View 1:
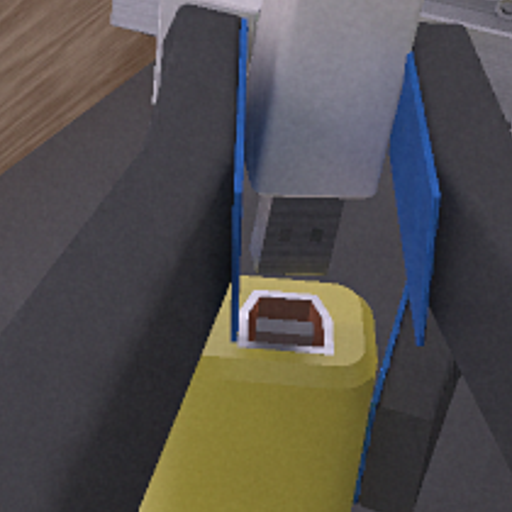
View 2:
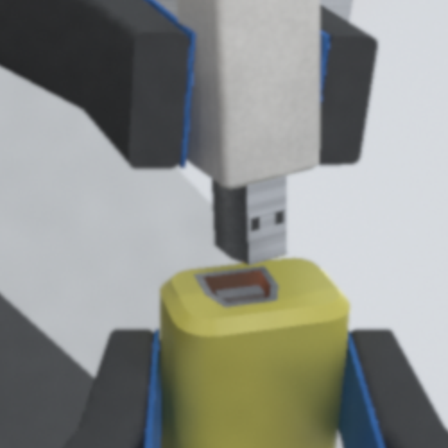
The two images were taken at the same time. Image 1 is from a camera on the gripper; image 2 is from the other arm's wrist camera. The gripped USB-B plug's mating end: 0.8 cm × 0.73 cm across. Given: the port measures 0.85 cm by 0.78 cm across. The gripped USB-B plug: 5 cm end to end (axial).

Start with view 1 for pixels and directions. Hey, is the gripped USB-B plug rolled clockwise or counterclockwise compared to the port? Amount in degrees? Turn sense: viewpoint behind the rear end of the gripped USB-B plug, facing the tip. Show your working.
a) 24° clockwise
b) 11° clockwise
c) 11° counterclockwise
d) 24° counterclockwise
Across its tip, its midline runs from (250, 254) to (319, 254)
Matched to the port, that would run from (249, 249) to (320, 259)
So it's rolled about 11° counterclockwise
Answer: c
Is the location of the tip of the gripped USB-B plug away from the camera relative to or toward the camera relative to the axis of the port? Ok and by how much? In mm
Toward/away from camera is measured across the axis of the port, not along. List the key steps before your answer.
View 1: tip at (285, 254), port at (285, 321)
View 2: tip at (254, 250), port at (239, 286)
Let g be the gap along the axis, d the offset away from view 1's camera, and s the offset to the right in view 1
s ≈ -1.1 mm
In view 1 it looks 7.1 mm out along the axis: 0.77 g + 0.64 d = 7.1
In view 2 it looks 4.8 mm out along the axis: 0.87 g - 0.47 d - 0.11 s = 4.8
Solving: g = 6.9 mm, d = 2.8 mm
Answer: away, 2.8 mm
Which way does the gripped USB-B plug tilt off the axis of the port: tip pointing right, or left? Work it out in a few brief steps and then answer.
Tip at (285, 254)
30 mm back along its center line: (336, 22)
If it were straight, that would be at (317, 17)
The difference has a component of 18.7 px right
At about 9.78 px/mm, that's 18.7 / 9.78 = 1.9 mm
Its rear end leans asin(1.9 / 30) = 4° that way, so its tip points left
Answer: left
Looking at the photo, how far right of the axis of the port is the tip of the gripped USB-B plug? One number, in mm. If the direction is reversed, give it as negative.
-1.1
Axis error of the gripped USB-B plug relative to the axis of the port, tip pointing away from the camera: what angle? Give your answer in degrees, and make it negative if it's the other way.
1
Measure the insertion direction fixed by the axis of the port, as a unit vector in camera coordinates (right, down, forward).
[-0.11, 0.91, 0.41]
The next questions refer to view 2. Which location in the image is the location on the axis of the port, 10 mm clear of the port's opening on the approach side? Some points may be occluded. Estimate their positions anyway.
(242, 220)
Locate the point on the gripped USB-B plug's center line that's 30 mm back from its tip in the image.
(248, 21)
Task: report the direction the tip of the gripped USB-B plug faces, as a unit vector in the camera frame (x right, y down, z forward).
[0.05, 0.89, 0.45]
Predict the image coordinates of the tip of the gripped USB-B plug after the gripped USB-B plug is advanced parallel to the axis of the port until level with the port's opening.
(252, 296)
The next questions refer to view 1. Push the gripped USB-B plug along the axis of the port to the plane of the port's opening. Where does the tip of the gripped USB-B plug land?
(278, 303)
